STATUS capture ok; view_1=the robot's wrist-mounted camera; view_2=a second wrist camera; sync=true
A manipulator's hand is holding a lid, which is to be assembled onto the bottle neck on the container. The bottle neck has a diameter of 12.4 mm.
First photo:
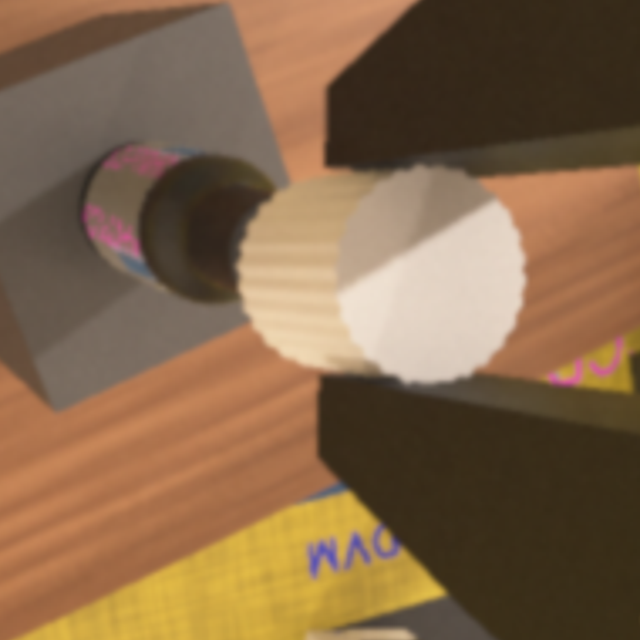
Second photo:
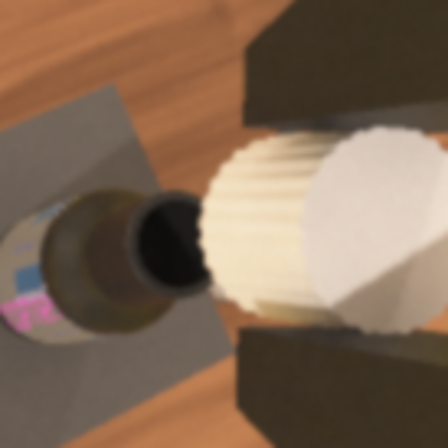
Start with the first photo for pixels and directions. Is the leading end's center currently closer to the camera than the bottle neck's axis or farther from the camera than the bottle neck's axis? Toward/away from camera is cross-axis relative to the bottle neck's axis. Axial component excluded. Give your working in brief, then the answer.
The first photo: leading end at (326, 271), bottle neck at (283, 251)
The second photo: leading end at (283, 227), bottle neck at (178, 243)
Let g be the gap along the axis, d the offset away from the first photo's camera, and s the offset downward in the first photo
s ≈ 0.6 mm
In the first photo it looks 4.6 mm out along the axis: 0.42 g + 0.91 d = 4.6
In the second photo it looks 10.7 mm out along the axis: 0.4 g - 0.79 d + 0.46 s = 10.7
Solving: g = 18.9 mm, d = -3.6 mm
So: Closer

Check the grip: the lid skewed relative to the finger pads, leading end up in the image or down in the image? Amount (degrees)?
0°

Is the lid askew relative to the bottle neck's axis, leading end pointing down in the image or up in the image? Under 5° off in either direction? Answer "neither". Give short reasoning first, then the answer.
Leading end at (326, 271)
20 mm back along its center line: (428, 274)
If it were straight, that would be at (427, 305)
The difference has a component of 29.2 px up in the image
At about 11.82 px/mm, that's 29.2 / 11.82 = 2.5 mm
Its tail end leans asin(2.5 / 20) = 7° that way, so its leading end points down in the image
So: Down

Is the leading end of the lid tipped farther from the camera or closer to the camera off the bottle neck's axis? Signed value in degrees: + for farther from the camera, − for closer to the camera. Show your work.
If it were straight, the lid would be seen about 27° from end-on
It's seen about 25° from end-on
Its tail end leans 27 - 25 = 2° closer to the camera, so its leading end points farther from the camera
So: 2
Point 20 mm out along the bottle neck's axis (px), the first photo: (365, 277)
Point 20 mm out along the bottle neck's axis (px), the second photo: (255, 222)
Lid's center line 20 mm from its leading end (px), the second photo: (386, 230)
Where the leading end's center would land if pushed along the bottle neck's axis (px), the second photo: (208, 247)
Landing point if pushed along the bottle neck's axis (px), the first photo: (252, 247)
